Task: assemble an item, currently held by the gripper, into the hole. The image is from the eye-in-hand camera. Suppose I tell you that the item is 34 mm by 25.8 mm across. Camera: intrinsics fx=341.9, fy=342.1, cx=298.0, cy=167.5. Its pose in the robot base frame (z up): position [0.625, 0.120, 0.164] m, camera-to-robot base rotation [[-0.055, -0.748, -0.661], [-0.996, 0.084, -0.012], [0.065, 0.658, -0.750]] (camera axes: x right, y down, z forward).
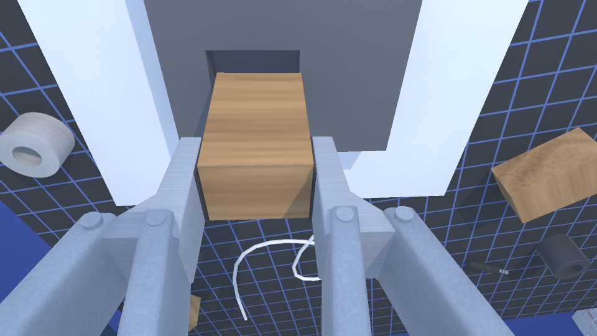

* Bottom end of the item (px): x=260, y=99
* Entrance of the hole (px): x=255, y=83
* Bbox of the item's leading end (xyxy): [216, 72, 301, 124]
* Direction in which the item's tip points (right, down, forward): [-0.06, -0.70, 0.71]
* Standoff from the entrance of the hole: 6.6 mm
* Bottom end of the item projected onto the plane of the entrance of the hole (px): x=260, y=92
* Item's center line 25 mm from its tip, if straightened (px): x=259, y=133
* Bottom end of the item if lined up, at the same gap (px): x=254, y=91

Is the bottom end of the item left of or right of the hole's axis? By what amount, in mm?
2.7 mm right

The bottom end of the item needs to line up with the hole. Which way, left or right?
Left

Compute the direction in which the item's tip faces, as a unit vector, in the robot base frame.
[0.05, 0.00, -1.00]

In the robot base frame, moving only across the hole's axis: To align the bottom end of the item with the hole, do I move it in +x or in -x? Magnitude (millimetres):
4.3 mm +x

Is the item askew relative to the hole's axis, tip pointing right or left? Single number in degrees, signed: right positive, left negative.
0

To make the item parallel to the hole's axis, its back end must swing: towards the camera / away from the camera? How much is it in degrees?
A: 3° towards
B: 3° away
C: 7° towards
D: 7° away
A

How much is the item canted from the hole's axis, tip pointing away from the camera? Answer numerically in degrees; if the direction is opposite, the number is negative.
-3

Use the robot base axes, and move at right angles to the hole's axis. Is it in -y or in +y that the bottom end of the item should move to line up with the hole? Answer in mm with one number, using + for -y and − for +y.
-2.0

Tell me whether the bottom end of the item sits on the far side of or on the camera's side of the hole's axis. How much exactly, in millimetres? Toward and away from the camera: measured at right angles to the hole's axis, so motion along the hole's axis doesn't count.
3.9 mm to the far side

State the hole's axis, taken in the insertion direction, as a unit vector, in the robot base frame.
[0.00, 0.00, -1.00]

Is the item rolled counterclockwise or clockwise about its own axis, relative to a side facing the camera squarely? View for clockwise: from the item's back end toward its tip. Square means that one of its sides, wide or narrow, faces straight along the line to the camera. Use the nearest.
Counterclockwise
